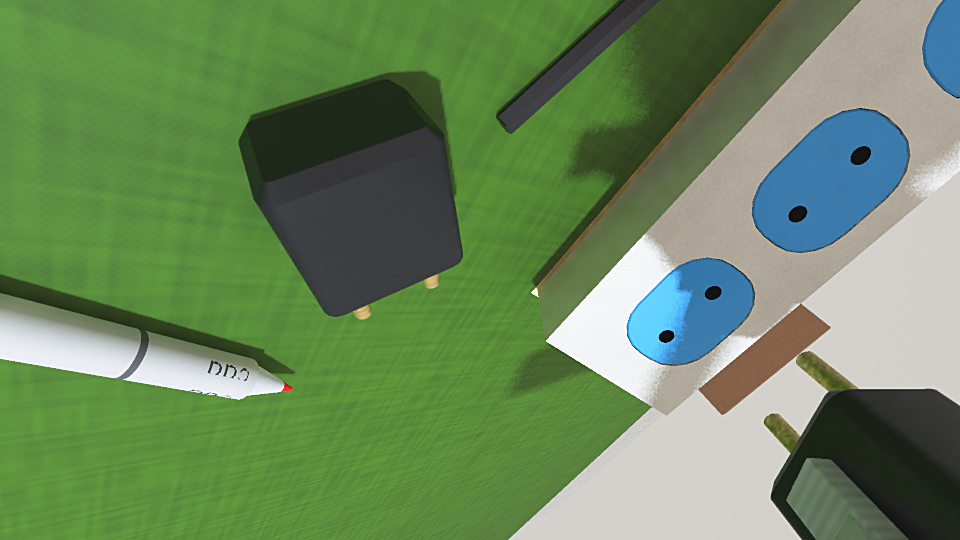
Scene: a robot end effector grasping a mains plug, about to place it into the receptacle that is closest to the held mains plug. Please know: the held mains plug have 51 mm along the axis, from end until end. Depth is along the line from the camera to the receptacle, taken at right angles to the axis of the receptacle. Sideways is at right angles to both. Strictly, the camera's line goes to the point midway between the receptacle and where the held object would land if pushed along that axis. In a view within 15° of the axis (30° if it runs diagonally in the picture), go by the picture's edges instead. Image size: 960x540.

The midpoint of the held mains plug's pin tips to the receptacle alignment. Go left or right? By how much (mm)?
Left, 7.4 mm
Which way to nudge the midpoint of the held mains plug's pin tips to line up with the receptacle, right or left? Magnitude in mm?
Left, 7.4 mm
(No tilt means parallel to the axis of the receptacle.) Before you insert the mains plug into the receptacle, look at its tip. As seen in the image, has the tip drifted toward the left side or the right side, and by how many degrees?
The left side, 6 degrees
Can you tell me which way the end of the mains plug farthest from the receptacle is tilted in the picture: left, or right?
Right
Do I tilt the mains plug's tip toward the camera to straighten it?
No.
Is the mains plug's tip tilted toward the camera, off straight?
Yes.
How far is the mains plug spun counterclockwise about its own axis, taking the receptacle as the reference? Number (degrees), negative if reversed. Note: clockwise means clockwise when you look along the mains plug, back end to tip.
29
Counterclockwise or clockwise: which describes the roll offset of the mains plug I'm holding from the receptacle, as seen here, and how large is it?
Counterclockwise, 29°.
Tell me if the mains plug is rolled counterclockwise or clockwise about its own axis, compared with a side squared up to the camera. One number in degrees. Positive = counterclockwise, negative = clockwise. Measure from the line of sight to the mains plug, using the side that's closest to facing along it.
36
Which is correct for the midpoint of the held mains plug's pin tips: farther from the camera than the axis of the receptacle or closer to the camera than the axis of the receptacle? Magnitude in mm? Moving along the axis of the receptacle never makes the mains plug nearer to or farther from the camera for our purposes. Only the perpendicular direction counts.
Farther, 8.5 mm
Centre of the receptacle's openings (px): (689,315)
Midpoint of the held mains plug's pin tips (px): (786,389)
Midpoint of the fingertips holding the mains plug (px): (890,485)
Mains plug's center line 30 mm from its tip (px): (909,505)
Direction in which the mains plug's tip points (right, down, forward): [-0.12, -0.45, 0.88]
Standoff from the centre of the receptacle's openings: 31.2 mm
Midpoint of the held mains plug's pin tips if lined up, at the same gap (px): (740,383)
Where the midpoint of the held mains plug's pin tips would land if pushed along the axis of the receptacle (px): (725,319)
